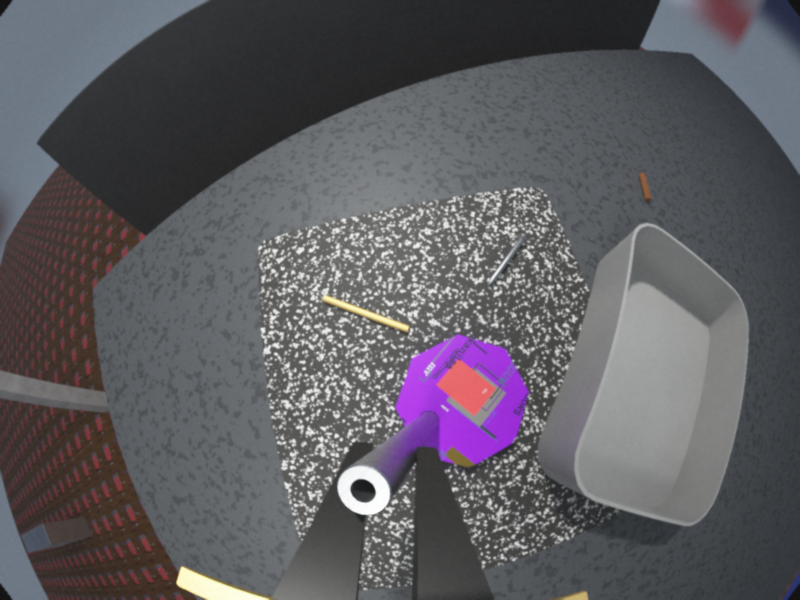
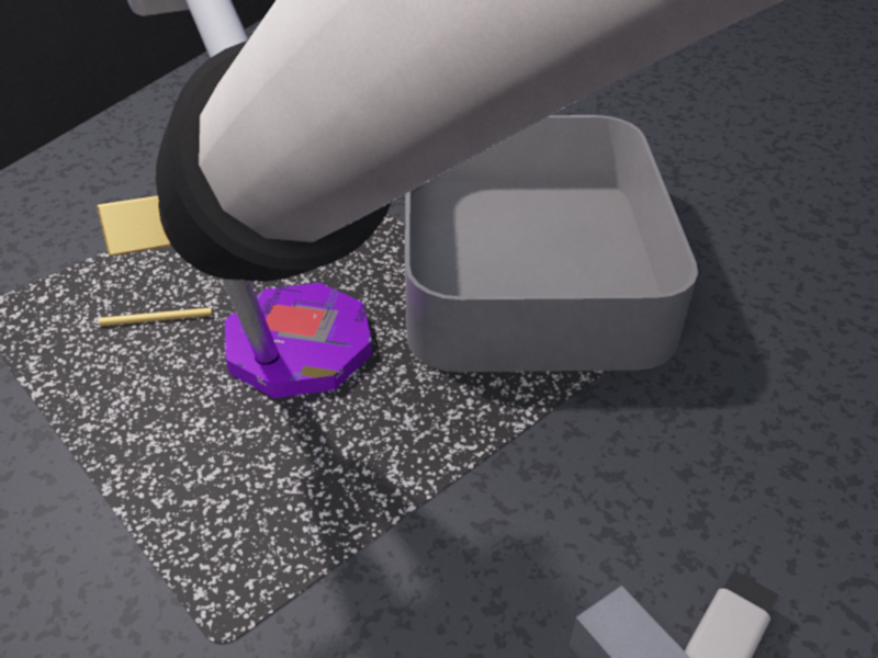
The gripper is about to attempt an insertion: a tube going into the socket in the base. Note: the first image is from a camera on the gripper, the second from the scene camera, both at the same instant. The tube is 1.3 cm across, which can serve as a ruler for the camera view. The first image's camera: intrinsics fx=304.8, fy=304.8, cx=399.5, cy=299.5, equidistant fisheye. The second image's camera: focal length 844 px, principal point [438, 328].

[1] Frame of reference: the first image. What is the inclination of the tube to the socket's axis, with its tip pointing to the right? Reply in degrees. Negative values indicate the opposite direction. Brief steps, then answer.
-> Tip at [428, 421]
50 mm back along its center line: [416, 435]
If it were straight, that would be at [433, 429]
The difference has a component of 17.6 px to the left
At about 2.18 px/mm, that's 17.6 / 2.18 = 8.1 mm
Its rear end leans asin(8.1 / 50) = 9° that way, so its tip points to the right
Final answer: +9
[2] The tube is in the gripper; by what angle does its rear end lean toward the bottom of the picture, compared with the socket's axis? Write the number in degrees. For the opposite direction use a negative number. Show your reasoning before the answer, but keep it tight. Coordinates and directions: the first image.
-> Tip at [428, 421]
50 mm back along its center line: [416, 435]
If it were straight, that would be at [433, 429]
The difference has a component of 5.7 px toward the bottom of the picture
At about 2.1 px/mm, that's 5.7 / 2.1 = 2.7 mm
Its rear end leans asin(2.7 / 50) = 3° that way, so its tip points toward the top of the picture
Final answer: +3
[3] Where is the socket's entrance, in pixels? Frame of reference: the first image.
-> [428, 421]
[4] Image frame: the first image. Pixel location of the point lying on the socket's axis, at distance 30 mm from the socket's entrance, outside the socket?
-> [431, 425]
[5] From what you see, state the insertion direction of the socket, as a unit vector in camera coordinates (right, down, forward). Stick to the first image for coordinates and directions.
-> [0.05, 0.31, 0.95]
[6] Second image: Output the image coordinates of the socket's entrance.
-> [267, 356]
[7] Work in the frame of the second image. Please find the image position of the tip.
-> [266, 353]
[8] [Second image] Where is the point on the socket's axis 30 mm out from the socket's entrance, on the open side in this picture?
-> [260, 316]
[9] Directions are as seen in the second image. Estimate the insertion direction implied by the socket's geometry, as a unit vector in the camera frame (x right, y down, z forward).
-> [-0.01, 0.74, 0.67]
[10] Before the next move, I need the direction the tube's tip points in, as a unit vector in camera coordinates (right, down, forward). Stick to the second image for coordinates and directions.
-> [0.11, 0.64, 0.76]
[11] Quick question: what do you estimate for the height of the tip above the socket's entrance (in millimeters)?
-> 2.2
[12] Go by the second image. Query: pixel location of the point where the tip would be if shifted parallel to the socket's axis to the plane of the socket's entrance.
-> [267, 356]
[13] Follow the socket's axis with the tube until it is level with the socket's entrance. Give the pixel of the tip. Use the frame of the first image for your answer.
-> [428, 421]
